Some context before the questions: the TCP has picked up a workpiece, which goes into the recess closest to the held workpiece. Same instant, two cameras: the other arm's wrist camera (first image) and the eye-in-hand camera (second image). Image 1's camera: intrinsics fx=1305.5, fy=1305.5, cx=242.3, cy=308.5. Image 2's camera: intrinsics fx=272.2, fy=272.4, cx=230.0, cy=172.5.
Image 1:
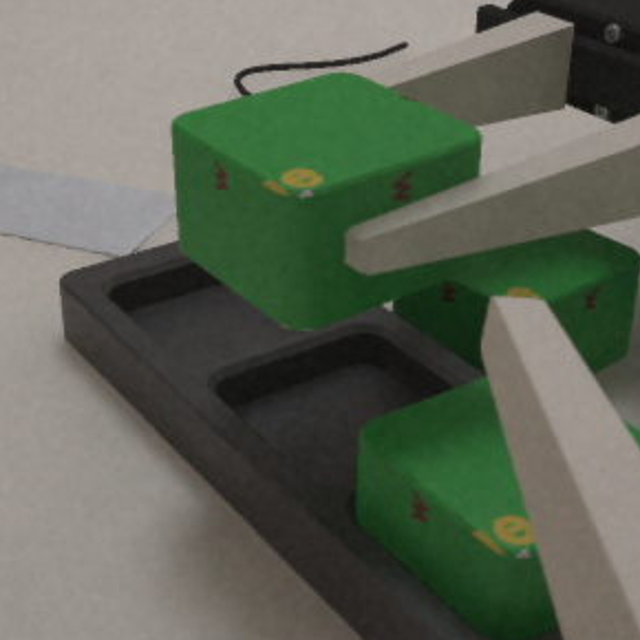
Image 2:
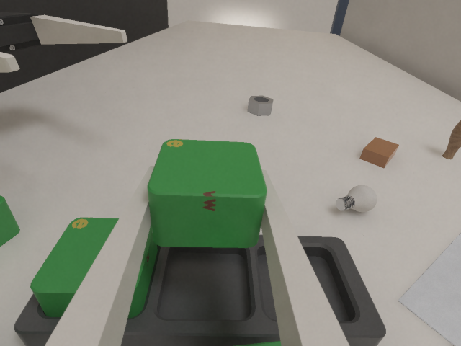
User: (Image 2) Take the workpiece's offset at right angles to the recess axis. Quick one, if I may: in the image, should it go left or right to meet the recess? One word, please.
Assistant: right
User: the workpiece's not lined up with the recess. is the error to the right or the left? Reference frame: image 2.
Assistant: to the left
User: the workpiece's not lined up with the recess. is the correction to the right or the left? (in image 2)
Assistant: to the right
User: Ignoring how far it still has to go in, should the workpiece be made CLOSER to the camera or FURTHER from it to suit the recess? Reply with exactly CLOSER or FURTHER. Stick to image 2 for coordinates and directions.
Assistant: CLOSER
